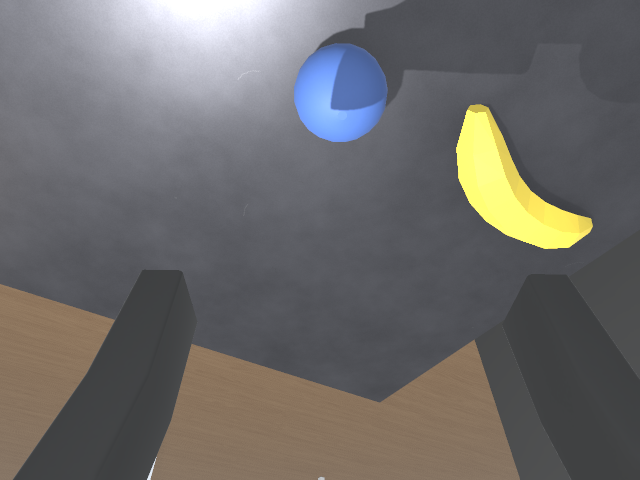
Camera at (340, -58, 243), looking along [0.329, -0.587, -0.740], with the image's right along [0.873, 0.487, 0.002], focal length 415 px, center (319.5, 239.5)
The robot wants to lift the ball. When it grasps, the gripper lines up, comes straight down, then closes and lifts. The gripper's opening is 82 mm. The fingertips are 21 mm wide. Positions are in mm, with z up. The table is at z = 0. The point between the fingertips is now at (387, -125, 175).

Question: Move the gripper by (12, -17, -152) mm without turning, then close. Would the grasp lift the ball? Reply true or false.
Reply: true
